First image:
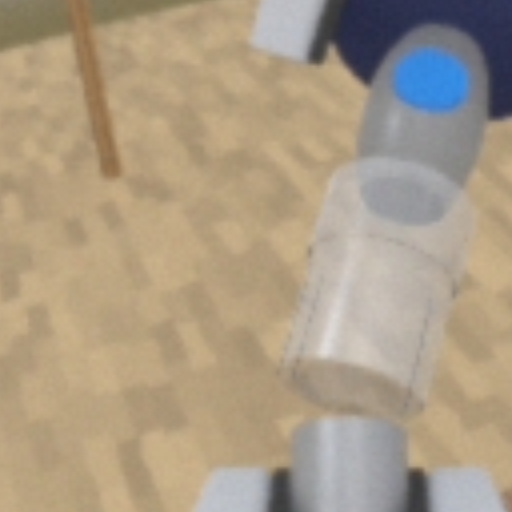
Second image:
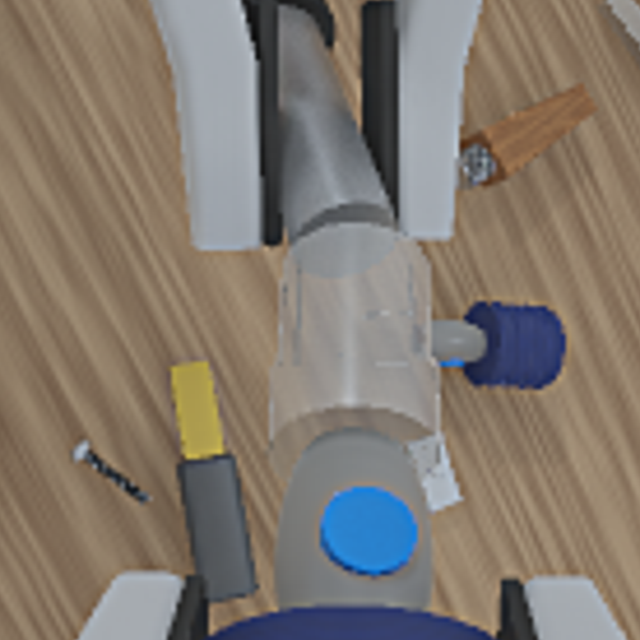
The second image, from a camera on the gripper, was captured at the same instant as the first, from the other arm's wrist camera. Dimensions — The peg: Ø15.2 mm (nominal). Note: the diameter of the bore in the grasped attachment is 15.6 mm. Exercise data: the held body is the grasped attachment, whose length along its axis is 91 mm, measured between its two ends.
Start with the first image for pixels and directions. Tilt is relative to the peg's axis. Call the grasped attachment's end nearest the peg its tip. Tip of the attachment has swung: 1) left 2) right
1
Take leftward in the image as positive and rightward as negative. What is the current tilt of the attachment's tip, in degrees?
15°
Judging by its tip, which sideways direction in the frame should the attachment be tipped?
Right
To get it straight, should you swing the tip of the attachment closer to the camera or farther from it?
farther
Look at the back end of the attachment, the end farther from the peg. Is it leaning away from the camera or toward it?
Away
